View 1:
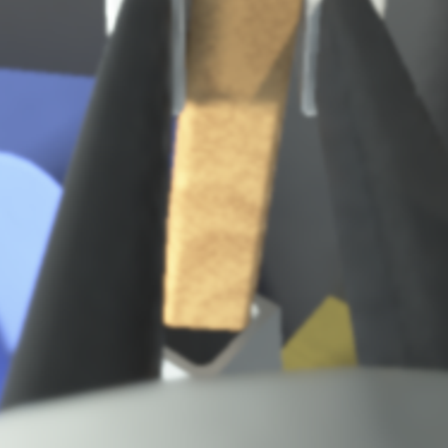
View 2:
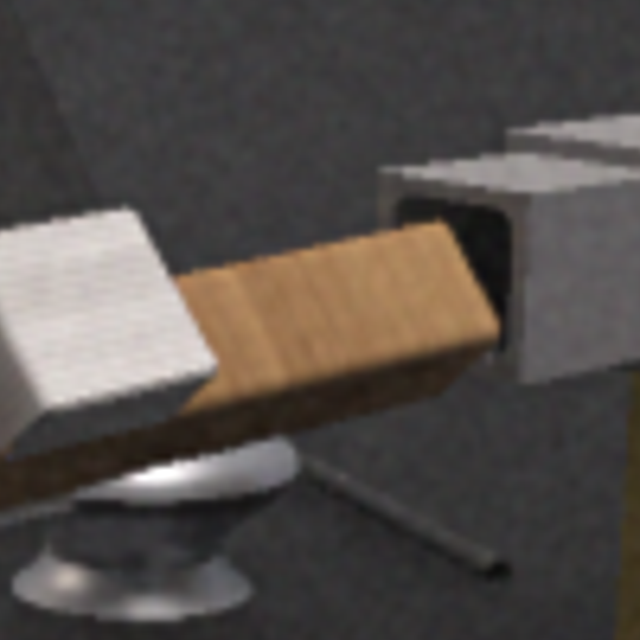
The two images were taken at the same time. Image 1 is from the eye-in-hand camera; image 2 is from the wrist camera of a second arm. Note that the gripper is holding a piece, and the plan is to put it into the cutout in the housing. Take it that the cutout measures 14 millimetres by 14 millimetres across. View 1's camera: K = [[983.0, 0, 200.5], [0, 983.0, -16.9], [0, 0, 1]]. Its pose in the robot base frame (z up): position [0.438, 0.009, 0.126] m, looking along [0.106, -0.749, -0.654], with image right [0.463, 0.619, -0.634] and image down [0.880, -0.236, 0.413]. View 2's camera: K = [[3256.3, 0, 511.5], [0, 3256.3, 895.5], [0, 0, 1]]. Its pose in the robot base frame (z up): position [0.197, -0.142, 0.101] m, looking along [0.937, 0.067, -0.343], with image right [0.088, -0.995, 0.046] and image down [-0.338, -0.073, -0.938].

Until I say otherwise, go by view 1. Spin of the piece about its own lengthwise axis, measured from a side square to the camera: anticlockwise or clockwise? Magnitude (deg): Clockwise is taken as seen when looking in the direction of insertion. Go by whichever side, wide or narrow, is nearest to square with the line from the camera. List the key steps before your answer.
Across its leading end, its midline runs from x=163, y=290 to x=248, y=295
Square to the camera, that would run from x=164, y=286 to x=248, y=298
So it's rolled about 6° anticlockwise
Final answer: 6 degrees anticlockwise

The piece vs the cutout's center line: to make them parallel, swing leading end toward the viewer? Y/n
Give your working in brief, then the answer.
If it were straight, the piece would be seen about 44° from end-on
It's seen about 42° from end-on
Its rear end leans 44 - 42 = 2° toward the viewer, so its leading end points away from the viewer
Final answer: yes

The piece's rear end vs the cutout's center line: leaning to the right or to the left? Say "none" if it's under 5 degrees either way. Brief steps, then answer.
Leading end at x=206, y=292
50 mm back along its center line: x=242, y=8
If it were straight, that would be at x=178, y=2
The difference has a component of 62.8 px to the right
At about 8.08 px/mm, that's 62.8 / 8.08 = 7.8 mm
Its rear end leans asin(7.8 / 50) = 9° that way, so its leading end points to the left
Final answer: right

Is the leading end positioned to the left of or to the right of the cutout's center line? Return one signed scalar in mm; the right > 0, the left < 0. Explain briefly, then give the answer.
Leading end at x=206, y=292, cutout at x=197, y=317
Gap along the axis ≈ 2.5 mm
Pushed straight in, it lands at x=207, y=304
Its miss has a component of 11.0 px to the right
Scale that way ≈ 6.71 px/mm
Offset = 11.0 / 6.71 = 1.6 mm
Final answer: 1.6

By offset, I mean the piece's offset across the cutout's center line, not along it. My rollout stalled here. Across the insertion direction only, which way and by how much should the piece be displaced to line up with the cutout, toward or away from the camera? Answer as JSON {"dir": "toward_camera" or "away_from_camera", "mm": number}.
{"dir": "toward_camera", "mm": 2.2}
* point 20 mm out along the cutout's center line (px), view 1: x=187, y=214
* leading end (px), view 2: x=435, y=310
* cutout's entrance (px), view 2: x=450, y=277
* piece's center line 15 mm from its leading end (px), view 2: x=314, y=339
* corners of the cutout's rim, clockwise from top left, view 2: x=393, y=191, x=514, y=210, x=507, y=364, x=388, y=341
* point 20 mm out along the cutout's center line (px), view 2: x=310, y=301
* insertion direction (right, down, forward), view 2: [0.60, -0.25, 0.76]
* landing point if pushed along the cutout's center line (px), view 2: x=451, y=307
